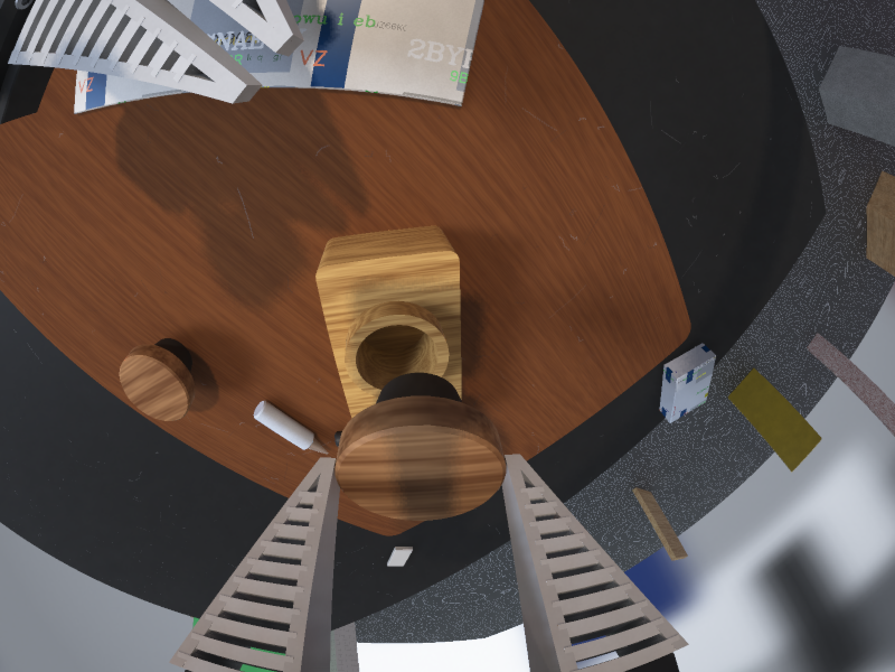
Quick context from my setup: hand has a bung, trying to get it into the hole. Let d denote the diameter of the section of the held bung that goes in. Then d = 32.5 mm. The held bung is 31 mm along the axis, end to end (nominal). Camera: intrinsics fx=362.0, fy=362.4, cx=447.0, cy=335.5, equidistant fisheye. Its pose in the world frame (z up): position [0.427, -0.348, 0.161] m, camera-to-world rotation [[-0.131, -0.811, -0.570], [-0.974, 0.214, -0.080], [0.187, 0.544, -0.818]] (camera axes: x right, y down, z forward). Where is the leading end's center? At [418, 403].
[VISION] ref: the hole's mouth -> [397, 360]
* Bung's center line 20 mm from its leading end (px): [420, 452]
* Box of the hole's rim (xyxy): [355, 324, 438, 391]
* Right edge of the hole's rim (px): [438, 354]
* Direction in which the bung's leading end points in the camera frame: [-0.07, -0.56, 0.83]
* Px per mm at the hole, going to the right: 2.5
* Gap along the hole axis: 0.0315 m
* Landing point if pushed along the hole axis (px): [408, 347]
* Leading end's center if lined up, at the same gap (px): [404, 417]
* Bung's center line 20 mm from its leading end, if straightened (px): [428, 451]
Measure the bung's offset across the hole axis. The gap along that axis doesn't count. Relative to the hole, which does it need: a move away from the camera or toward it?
away
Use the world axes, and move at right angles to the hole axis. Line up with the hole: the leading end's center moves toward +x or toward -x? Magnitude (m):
0.0050 m -x
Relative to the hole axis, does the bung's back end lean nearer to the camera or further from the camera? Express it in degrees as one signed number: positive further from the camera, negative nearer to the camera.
0.2
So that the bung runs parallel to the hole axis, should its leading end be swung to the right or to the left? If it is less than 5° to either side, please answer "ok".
Left
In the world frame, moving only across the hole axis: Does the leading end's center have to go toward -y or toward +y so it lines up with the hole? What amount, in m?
0.0057 m +y
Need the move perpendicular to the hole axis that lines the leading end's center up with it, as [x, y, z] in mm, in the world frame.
[-5.0, 5.7, 0.0]
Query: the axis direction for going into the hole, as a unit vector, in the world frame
[0.00, 0.00, -1.00]
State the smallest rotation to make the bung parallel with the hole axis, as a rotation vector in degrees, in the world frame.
[7, 0, 0]
